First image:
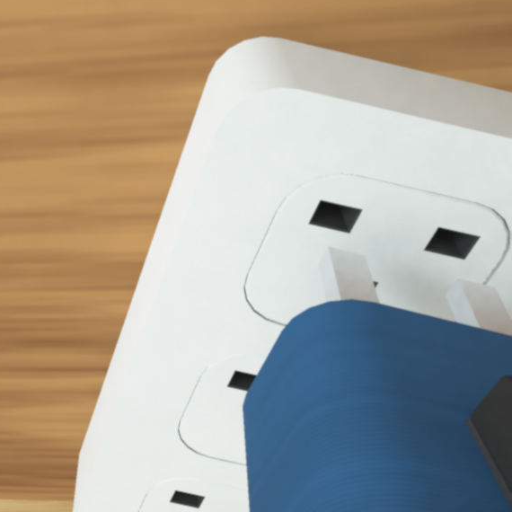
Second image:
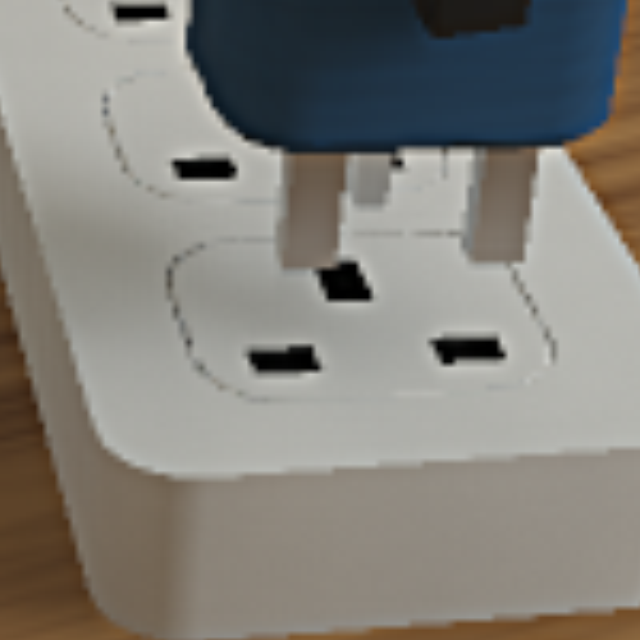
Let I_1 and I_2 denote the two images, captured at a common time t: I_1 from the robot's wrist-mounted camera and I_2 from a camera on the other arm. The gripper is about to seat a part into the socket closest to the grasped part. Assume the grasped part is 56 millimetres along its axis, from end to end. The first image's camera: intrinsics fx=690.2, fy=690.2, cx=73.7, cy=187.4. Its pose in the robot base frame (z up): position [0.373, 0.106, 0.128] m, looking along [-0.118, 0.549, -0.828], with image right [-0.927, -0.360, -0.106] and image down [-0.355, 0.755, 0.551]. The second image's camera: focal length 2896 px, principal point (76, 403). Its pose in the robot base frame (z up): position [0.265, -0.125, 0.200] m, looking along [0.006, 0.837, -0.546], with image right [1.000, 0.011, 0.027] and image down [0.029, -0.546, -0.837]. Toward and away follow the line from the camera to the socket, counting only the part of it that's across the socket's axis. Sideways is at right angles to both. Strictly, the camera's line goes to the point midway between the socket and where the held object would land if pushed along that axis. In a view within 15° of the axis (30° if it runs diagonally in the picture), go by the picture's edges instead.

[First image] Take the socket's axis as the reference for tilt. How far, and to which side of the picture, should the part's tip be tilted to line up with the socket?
3° to the left
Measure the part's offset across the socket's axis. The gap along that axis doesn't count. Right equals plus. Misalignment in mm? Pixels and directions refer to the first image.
-1.2 mm
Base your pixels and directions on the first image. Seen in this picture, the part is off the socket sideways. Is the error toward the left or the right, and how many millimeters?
Toward the left, 1.2 mm
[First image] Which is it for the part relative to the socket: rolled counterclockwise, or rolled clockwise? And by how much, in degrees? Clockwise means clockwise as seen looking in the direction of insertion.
0°
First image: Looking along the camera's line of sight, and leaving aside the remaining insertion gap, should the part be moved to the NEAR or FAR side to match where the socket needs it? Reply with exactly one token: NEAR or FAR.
FAR
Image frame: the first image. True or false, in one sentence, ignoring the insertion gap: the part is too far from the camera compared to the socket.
False, it is not too far from the camera.
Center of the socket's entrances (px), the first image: (370, 268)
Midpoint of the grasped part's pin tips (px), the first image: (379, 311)
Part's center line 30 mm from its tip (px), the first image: (424, 465)
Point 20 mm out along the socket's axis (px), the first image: (400, 347)
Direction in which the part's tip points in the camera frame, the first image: [0.14, -0.58, 0.80]
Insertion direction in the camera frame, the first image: [0.11, -0.55, 0.83]
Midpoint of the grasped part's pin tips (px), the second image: (377, 223)
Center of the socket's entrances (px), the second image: (356, 312)
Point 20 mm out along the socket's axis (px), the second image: (370, 163)
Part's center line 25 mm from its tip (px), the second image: (400, 24)
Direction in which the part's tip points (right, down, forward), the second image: [-0.05, 0.86, 0.51]
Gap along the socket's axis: 12.0 mm
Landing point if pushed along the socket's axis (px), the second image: (369, 311)
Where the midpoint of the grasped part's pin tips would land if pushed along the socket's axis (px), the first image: (362, 267)
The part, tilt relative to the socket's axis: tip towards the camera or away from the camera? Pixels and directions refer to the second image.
Towards
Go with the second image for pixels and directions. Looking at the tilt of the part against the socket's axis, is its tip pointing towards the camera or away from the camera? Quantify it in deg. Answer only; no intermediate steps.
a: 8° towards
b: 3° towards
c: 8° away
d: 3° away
b
